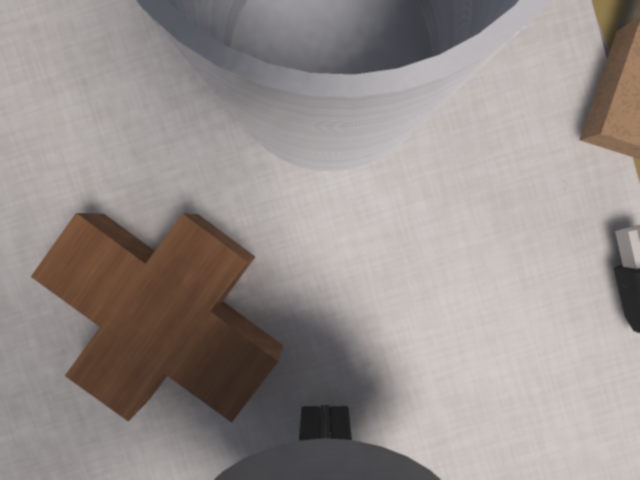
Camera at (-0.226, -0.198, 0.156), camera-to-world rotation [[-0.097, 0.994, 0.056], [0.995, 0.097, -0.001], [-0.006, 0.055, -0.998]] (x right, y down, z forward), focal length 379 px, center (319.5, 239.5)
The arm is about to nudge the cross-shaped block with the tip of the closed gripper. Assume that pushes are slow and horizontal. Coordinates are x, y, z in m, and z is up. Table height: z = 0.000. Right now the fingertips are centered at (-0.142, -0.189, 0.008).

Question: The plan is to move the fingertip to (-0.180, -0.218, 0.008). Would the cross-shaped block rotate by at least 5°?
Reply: Yes.

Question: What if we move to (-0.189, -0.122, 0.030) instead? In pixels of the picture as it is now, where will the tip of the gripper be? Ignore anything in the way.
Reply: (536, 349)

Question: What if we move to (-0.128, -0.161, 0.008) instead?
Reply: (391, 468)

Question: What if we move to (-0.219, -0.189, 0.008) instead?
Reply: (344, 237)
